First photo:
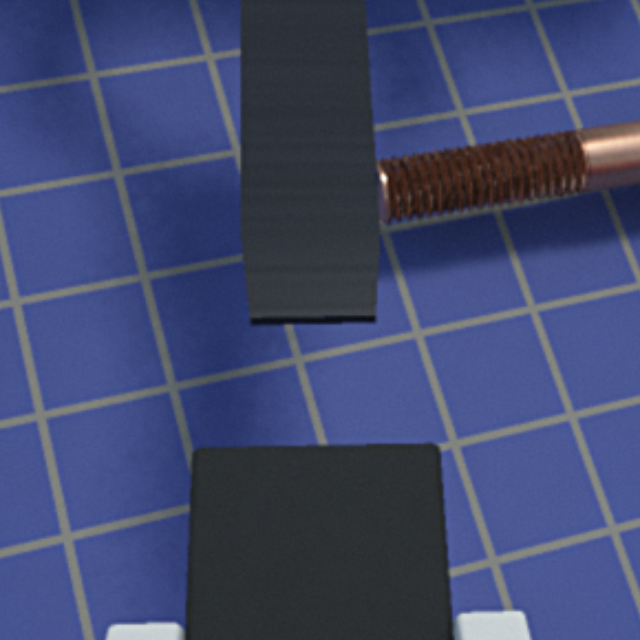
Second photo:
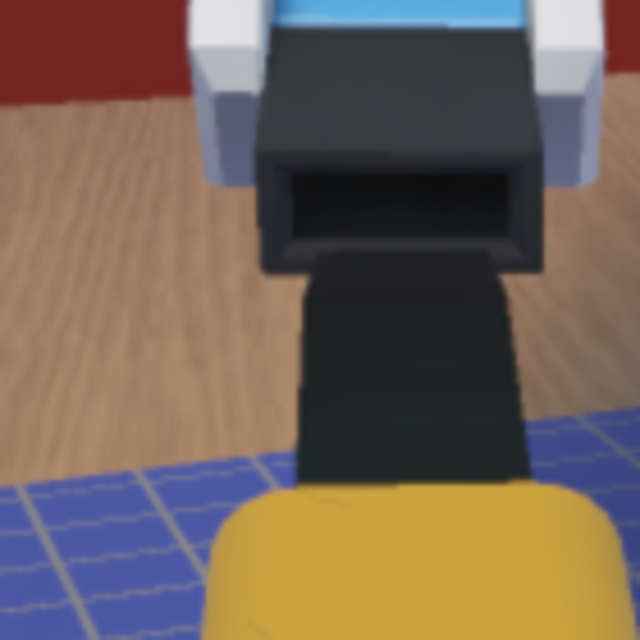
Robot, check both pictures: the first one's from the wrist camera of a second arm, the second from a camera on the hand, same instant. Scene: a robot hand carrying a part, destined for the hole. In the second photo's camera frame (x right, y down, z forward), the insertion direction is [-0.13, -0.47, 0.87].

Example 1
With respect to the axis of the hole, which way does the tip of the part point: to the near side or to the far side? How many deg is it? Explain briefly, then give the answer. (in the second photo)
Tip at [403, 258]
30 mm back along its center line: [414, 494]
If it were straight, that would be at [405, 495]
The difference has a component of 0.8 px to the near side
At about 20.06 px/mm, that's 0.8 / 20.06 = 0.0 mm
Its tail end leans asin(0.0 / 30) = 0° that way
Answer: 0°
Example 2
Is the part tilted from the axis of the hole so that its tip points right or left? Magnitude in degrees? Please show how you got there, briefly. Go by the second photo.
Tip at [403, 258]
30 mm back along its center line: [414, 494]
If it were straight, that would be at [405, 495]
The difference has a component of 8.9 px right
At about 22.4 px/mm, that's 8.9 / 22.4 = 0.4 mm
Its tail end leans asin(0.4 / 30) = 1° that way, so its tip points left
Answer: 1° left
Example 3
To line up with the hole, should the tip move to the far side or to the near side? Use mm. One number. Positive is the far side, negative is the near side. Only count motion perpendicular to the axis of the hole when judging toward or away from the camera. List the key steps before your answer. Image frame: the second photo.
The second photo: tip at [403, 258], hole at [401, 212]
The first photo: tip at [313, 320], hole at [317, 472]
Let g be the gap along the axis, d the offset away from the second photo's camera, and s the offset to the right in the second photo
s ≈ 0.1 mm
In the second photo it looks 2.5 mm out along the axis: 0.34 g + 0.94 d = 2.5
In the first photo it looks 11.1 mm out along the axis: 0.87 g - 0.5 d - 0.01 s = 11.1
Solving: g = 11.8 mm, d = -1.6 mm
Answer: 1.6
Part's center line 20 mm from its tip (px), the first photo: [307, 120]
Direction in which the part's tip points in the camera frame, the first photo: [0.09, 0.85, -0.52]
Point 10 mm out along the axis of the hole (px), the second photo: [401, 274]
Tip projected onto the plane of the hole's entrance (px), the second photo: [403, 185]
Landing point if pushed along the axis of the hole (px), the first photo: [315, 460]
